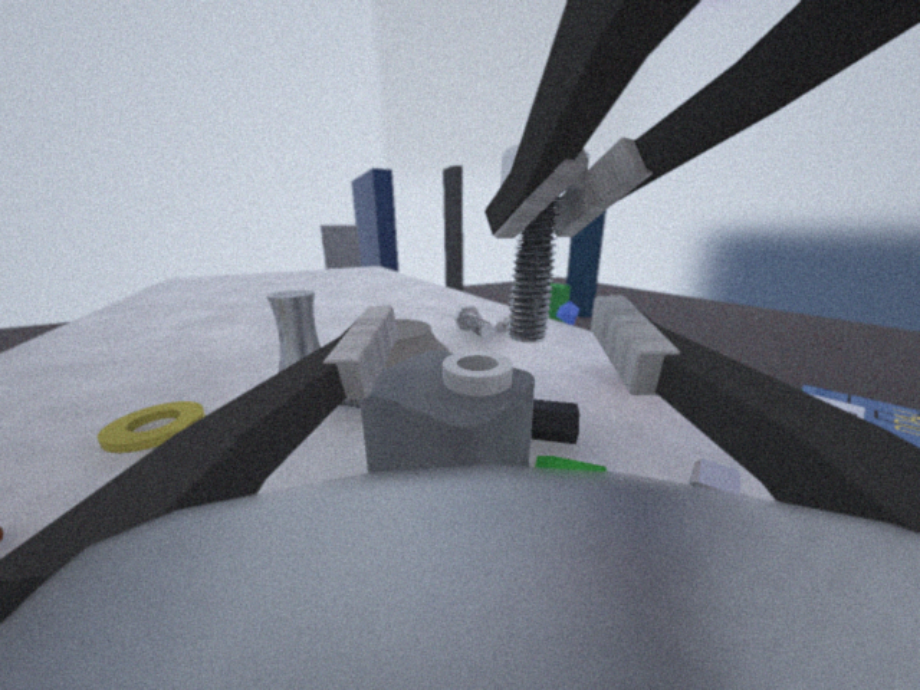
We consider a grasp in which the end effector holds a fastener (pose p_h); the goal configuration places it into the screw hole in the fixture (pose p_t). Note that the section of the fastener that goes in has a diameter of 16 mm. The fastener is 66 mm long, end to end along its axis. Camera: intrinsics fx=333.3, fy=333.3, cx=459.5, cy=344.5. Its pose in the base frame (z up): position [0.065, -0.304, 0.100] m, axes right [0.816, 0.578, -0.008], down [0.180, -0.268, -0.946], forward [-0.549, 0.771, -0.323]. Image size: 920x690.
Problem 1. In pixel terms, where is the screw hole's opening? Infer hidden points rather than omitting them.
[477, 362]

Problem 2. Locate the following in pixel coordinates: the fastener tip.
[525, 336]

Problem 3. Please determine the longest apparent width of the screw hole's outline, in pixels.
42

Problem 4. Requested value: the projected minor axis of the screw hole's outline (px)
16

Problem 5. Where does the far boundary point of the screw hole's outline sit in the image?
[479, 355]

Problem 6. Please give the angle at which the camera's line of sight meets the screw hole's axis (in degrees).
68

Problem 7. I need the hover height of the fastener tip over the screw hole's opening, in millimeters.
9.5

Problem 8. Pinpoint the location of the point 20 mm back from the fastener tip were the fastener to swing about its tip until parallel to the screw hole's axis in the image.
[528, 286]

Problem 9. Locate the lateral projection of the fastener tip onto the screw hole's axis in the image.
[477, 340]

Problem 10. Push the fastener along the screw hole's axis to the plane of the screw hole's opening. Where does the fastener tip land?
[524, 359]

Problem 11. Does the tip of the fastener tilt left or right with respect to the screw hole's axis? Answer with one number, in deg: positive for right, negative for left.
-3

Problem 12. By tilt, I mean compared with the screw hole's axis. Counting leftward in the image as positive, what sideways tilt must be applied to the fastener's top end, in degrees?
3°

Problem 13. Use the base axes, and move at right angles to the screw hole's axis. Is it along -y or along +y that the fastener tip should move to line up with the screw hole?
-y

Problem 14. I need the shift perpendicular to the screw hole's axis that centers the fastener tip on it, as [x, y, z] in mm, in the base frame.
[-13.8, -14.2, 0.0]

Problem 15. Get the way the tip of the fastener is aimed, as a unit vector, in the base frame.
[-0.05, -0.01, -1.00]

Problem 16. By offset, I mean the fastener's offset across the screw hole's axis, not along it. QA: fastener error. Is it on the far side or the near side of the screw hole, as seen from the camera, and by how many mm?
Far side, 6.1 mm

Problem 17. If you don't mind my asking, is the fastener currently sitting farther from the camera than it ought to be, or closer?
farther

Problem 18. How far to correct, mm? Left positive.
18.9 mm

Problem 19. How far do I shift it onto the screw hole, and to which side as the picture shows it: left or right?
18.9 mm to the left

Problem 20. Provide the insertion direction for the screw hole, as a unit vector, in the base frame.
[0.00, 0.00, -1.00]
